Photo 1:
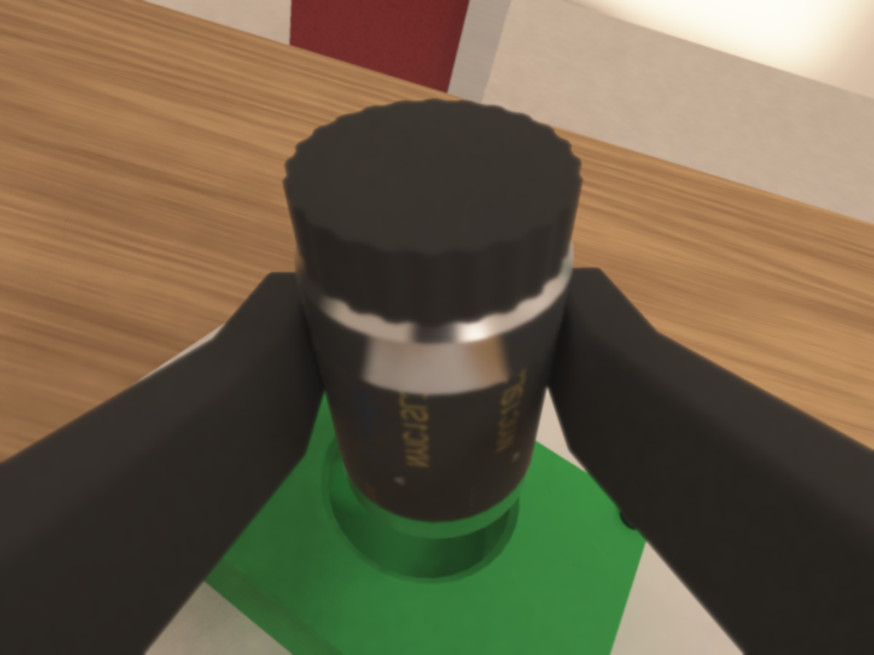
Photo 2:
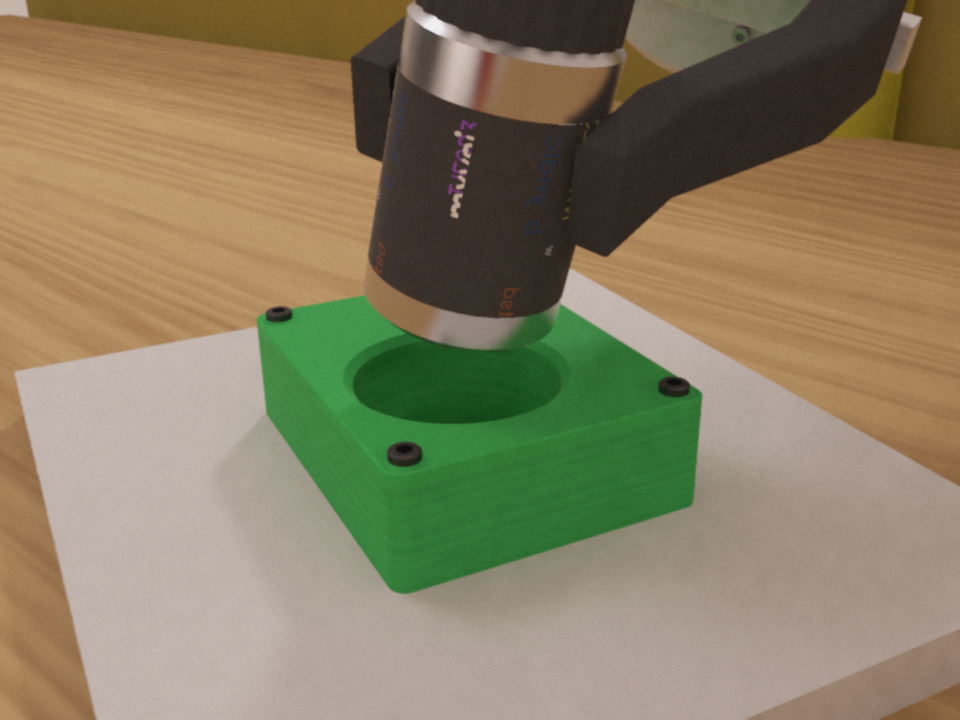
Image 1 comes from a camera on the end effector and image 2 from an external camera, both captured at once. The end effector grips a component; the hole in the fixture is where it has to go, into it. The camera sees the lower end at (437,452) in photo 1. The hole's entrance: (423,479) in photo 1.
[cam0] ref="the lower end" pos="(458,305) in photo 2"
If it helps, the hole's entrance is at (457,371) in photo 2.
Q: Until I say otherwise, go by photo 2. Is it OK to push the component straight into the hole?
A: Not yet. Tilt the component's top 12° to the left and 7° further from the camera, pivoting on its lower end. Then slide it straight in.
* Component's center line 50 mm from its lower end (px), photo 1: (434,297)
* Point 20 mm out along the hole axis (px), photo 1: (441,436)
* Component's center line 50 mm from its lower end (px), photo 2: (505,88)
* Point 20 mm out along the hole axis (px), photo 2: (455,289)
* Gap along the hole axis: 15.5 mm
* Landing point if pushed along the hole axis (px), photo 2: (460,368)
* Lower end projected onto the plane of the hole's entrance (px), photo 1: (423,484)
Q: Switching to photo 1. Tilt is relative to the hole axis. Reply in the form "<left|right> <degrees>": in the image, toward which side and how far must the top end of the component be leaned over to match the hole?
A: right 12
